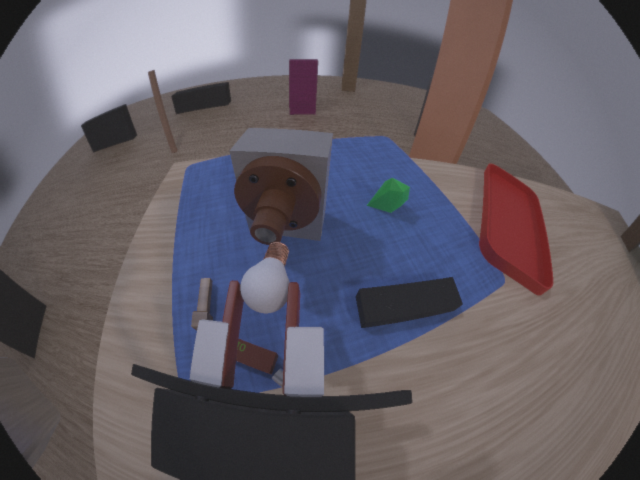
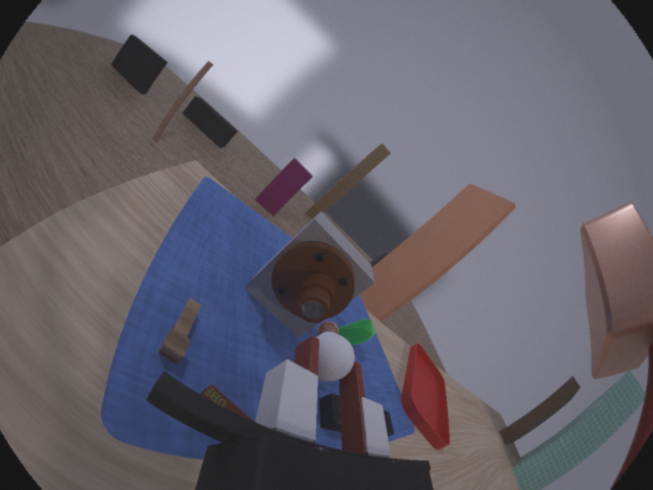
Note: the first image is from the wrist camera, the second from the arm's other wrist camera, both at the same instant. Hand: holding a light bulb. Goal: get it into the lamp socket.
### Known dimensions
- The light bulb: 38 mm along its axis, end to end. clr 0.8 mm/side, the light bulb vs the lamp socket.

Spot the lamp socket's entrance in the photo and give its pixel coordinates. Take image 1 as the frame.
x=265, y=235
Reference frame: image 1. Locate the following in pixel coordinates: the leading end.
x=278, y=249
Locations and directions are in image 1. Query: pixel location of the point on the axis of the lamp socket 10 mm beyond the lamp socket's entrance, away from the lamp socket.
x=260, y=248
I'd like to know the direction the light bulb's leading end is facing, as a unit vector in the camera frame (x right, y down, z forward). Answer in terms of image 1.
[0.13, -0.68, 0.72]
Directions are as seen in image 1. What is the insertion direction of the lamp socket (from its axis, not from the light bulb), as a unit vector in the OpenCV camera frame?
[0.13, -0.79, 0.60]
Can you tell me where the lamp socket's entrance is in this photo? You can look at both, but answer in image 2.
x=312, y=310
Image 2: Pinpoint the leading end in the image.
x=328, y=329
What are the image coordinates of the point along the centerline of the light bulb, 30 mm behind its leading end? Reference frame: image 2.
x=329, y=361
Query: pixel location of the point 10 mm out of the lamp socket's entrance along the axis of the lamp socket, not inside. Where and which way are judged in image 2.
x=310, y=319
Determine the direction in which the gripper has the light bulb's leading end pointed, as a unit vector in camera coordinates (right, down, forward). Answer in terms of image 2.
[-0.02, -0.19, 0.98]
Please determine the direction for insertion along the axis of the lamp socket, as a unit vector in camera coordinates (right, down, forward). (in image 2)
[0.09, -0.30, 0.95]
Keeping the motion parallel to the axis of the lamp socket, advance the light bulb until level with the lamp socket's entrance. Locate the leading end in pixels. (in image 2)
x=329, y=318
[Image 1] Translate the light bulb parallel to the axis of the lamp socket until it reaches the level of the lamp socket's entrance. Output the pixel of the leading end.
x=283, y=234
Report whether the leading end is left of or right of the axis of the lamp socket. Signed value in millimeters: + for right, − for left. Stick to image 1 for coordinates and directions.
9.8
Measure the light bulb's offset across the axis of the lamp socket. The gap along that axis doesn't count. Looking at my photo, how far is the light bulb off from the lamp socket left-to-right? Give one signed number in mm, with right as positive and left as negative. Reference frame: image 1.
+9.8 mm
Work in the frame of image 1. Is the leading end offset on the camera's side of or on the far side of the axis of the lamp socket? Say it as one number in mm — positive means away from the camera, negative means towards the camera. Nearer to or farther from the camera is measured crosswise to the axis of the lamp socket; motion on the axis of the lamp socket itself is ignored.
-6.7
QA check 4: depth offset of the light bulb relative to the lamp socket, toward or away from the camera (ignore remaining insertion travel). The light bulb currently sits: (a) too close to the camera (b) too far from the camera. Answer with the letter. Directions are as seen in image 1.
a
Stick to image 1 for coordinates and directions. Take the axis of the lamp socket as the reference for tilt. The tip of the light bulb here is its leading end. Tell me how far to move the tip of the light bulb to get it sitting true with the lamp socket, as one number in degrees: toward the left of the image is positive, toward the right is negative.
3°
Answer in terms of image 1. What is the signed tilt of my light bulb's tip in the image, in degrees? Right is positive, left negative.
3°
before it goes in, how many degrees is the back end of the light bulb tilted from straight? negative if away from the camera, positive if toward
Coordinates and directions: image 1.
+9°
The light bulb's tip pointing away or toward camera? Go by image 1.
away
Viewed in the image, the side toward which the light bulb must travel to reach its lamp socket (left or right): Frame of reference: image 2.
Left
